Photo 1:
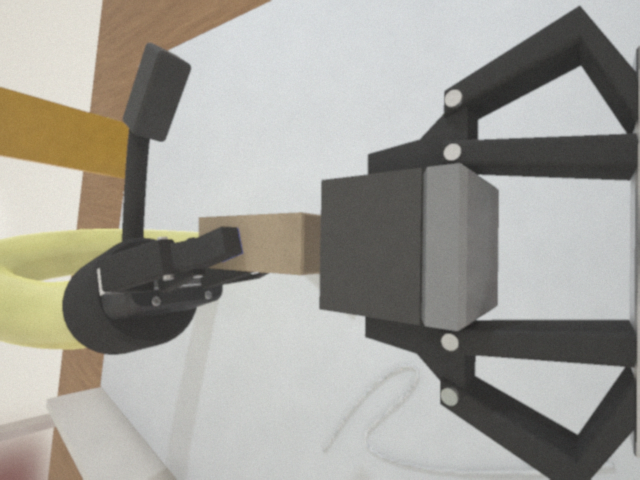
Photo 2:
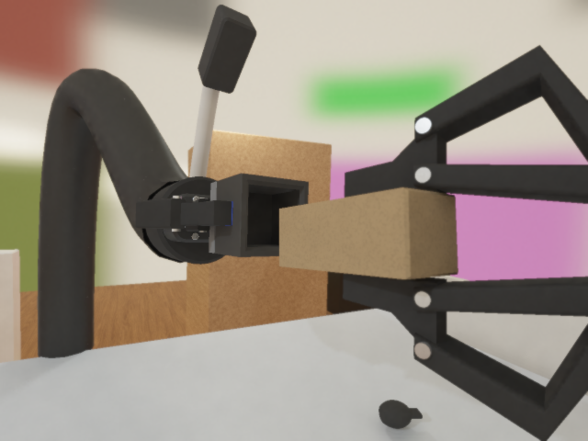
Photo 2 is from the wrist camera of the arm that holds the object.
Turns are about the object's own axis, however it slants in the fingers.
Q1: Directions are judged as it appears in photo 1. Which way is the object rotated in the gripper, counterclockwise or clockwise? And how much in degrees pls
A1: 0°
